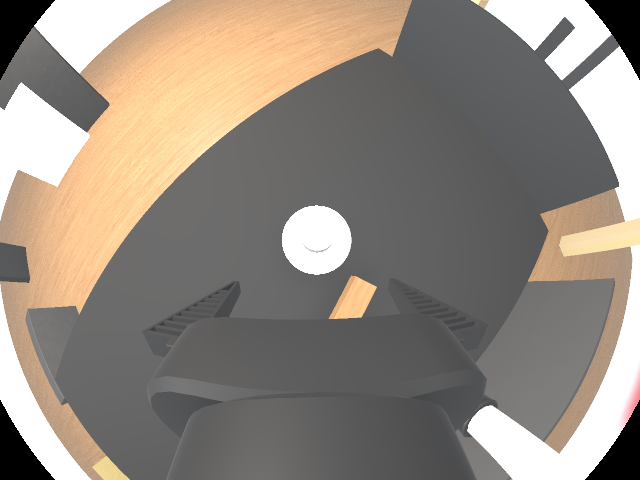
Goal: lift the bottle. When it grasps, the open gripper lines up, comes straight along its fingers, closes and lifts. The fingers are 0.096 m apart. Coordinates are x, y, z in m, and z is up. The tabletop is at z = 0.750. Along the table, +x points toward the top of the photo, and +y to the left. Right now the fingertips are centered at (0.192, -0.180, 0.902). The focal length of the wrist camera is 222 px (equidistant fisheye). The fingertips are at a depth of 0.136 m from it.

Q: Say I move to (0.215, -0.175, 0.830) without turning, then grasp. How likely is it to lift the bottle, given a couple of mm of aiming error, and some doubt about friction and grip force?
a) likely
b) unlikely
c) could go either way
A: c
